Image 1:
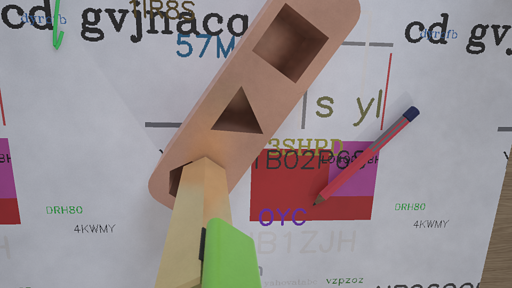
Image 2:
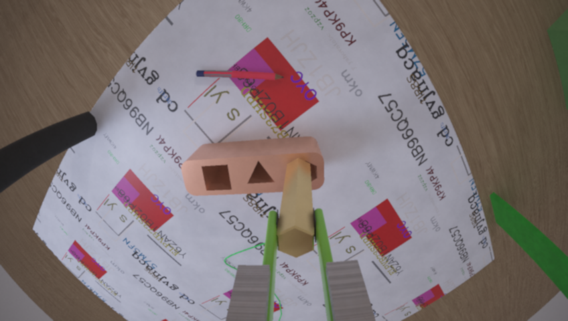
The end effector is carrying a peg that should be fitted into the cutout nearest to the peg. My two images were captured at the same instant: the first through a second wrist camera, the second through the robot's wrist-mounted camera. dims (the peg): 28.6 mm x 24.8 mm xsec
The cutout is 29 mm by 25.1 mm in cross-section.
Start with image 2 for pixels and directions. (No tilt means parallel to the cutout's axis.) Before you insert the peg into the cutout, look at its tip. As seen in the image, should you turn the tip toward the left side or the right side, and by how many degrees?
The left side, 3 degrees
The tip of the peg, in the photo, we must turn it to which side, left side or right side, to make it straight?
left
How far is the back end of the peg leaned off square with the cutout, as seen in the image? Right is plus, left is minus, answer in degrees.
-3°
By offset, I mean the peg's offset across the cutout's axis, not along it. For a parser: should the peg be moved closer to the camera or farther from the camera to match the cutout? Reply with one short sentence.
It should be moved farther from the camera.
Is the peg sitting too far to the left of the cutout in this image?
Yes
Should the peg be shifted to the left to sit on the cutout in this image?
No
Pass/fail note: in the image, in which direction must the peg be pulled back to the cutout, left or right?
Right
